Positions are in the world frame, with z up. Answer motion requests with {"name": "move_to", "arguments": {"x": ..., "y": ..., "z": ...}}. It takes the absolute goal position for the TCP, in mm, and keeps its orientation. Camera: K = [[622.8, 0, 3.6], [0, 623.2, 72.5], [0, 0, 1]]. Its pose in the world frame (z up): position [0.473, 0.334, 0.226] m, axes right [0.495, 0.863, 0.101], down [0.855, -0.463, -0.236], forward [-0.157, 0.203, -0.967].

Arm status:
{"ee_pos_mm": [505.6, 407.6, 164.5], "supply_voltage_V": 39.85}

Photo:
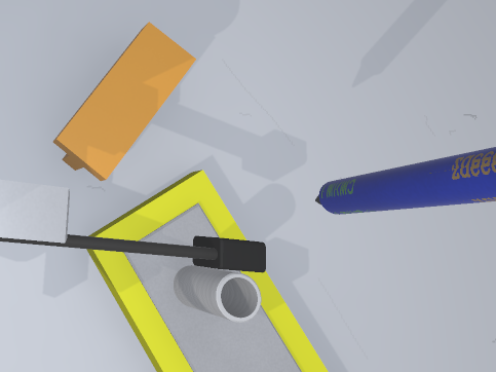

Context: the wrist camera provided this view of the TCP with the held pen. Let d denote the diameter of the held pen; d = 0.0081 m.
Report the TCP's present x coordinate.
505.6 mm

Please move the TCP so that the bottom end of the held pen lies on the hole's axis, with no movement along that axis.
{"name": "move_to", "arguments": {"x": 522.2, "y": 383.6, "z": 164.5}}

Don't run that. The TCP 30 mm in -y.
{"name": "move_to", "arguments": {"x": 505.6, "y": 377.6, "z": 164.5}}
